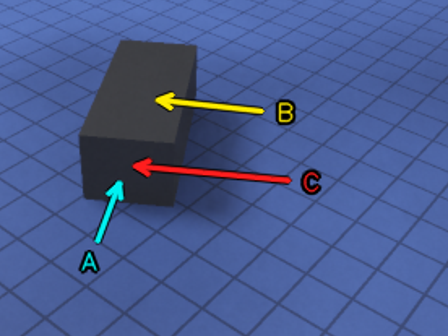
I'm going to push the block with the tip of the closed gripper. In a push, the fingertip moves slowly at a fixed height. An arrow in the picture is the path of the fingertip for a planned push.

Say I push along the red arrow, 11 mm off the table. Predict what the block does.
It slides, and turns clockwise by about 30° (seen from above).

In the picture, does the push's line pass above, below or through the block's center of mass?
Below it

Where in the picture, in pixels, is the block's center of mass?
[144, 116]

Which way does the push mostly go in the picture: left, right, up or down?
left
